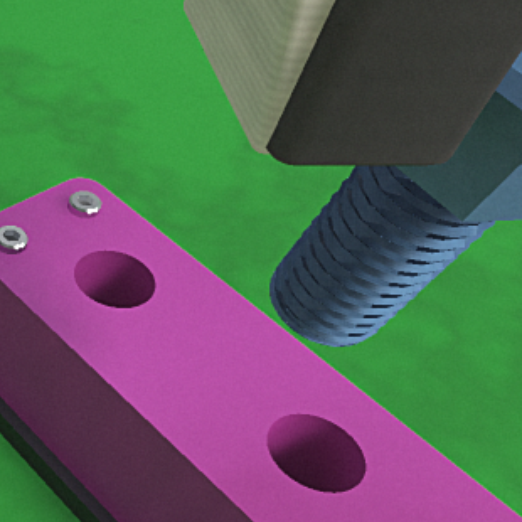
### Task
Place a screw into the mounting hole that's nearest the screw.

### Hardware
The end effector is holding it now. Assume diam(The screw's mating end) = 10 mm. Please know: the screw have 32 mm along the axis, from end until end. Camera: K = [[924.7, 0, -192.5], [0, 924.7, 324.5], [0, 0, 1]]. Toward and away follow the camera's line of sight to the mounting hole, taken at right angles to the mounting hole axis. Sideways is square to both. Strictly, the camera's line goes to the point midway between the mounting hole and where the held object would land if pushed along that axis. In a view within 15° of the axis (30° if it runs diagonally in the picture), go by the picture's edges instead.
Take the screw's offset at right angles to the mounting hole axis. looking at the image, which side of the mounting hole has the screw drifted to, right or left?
left
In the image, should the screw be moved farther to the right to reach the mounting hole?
Yes
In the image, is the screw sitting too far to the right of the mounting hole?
No
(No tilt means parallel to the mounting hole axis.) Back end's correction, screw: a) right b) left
b
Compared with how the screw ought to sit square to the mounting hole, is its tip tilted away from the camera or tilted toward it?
Away from the camera
